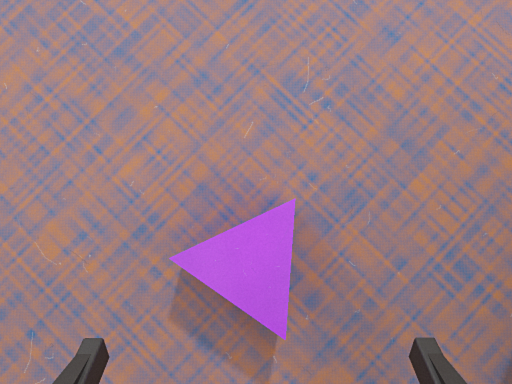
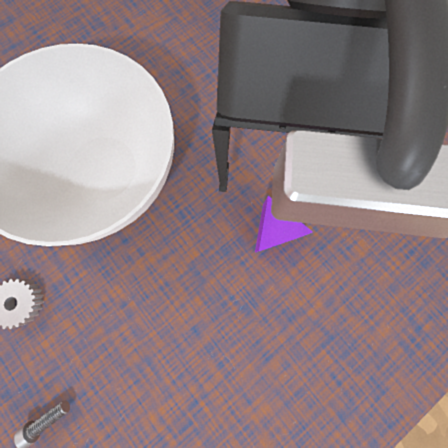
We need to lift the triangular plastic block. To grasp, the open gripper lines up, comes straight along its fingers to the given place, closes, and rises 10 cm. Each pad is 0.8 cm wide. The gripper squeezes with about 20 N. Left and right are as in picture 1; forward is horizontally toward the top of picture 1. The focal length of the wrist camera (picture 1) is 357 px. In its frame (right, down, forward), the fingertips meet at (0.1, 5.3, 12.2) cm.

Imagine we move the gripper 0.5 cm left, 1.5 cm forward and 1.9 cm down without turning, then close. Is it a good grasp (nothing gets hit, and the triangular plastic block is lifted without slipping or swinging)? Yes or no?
No
